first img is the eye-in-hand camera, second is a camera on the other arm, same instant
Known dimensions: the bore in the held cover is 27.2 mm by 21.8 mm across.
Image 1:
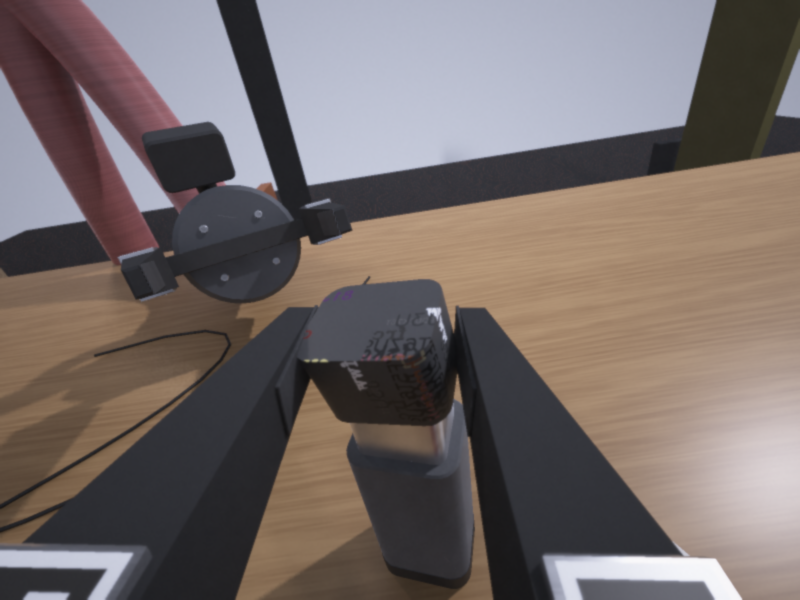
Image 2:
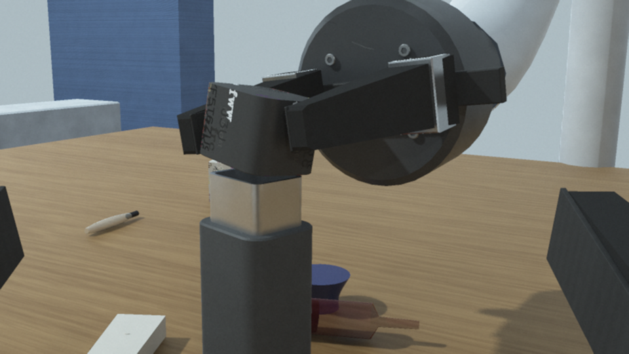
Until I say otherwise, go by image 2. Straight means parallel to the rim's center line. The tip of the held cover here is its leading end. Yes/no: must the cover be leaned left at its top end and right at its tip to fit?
yes

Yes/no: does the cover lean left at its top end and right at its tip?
no
